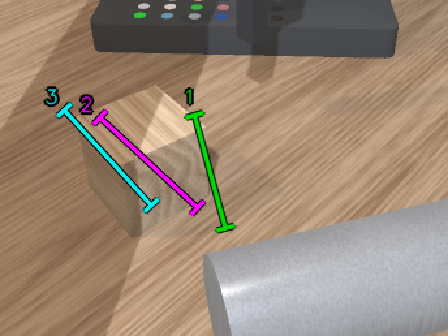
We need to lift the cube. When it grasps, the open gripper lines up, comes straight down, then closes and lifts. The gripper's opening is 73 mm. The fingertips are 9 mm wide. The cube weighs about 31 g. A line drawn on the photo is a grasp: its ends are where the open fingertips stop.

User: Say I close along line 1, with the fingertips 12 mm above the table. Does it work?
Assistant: No.
